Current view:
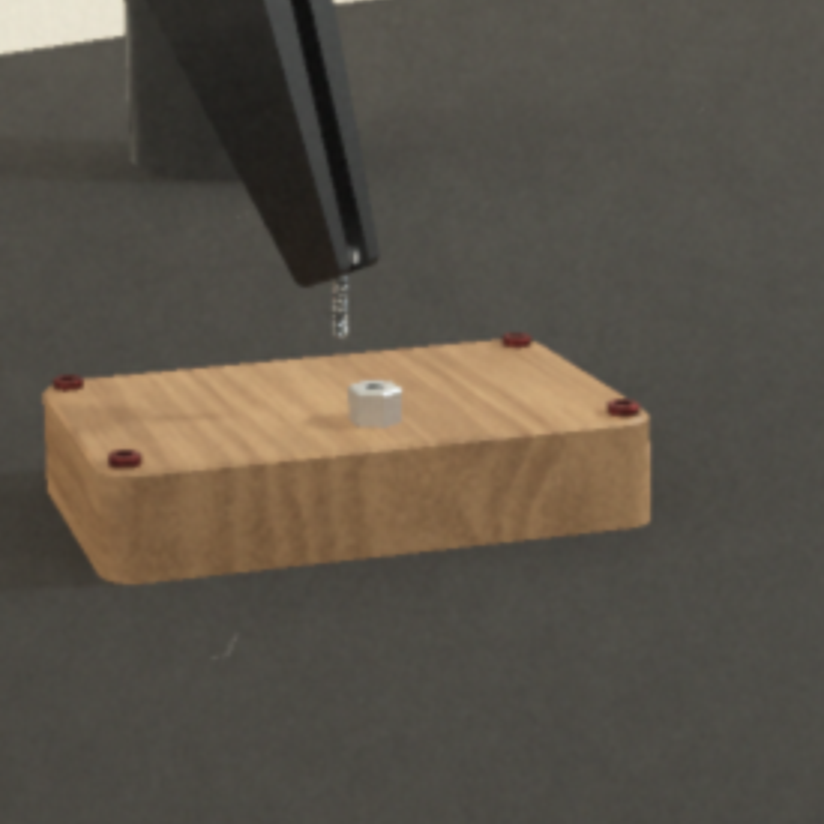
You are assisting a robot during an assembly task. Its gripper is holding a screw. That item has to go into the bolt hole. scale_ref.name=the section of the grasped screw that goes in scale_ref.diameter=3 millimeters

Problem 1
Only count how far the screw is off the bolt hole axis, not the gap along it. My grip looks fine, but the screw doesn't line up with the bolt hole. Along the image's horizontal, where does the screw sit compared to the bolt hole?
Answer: To the left of it.
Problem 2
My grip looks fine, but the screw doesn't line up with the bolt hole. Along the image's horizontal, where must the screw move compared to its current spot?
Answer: To the right of it.
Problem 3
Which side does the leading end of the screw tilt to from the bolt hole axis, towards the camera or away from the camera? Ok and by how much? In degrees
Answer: Unclear from this view: somewhere between 21 deg towards and 21 deg away. I'd look again from closer, or from another side.
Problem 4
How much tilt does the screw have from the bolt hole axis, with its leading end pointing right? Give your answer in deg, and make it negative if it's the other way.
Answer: -2
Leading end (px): (340, 335)
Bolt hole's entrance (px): (374, 386)
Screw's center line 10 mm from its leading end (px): (340, 285)
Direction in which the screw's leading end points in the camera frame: [0.00, 0.99, 0.11]
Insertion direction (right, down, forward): [0.04, 1.00, 0.08]
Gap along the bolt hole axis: 0.0088 m
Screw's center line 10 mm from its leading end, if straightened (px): (338, 285)
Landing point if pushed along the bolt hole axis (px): (341, 378)
